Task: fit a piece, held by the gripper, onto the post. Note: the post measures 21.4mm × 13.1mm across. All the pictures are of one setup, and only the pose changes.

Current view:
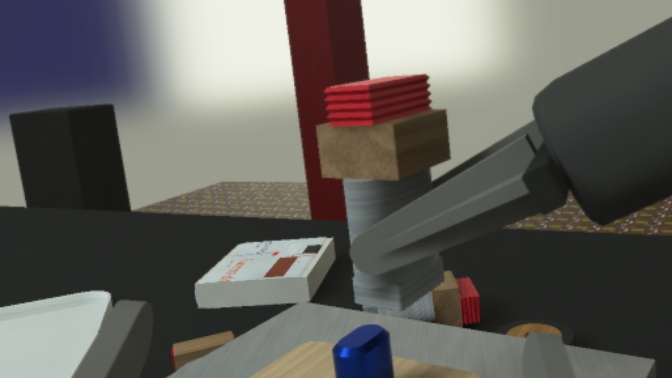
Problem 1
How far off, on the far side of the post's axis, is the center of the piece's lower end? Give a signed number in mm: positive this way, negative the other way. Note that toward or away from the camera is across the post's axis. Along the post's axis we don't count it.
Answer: 6
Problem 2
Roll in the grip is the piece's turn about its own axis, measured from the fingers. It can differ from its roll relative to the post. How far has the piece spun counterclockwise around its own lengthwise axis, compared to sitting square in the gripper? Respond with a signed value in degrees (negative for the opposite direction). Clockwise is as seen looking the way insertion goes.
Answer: -16

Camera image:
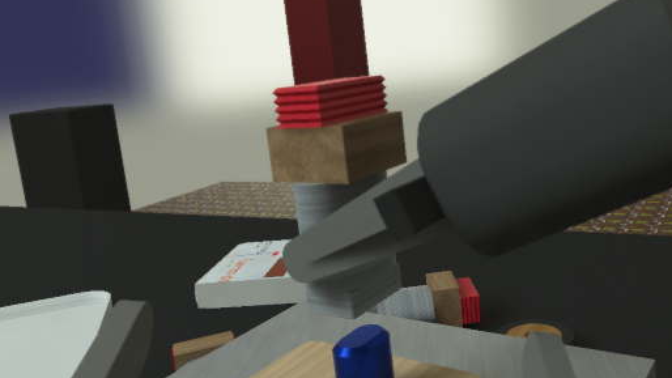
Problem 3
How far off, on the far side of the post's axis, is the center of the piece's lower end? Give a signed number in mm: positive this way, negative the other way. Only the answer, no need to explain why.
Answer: 0
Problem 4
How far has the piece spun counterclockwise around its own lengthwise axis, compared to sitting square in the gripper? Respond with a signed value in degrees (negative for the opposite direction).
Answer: 0
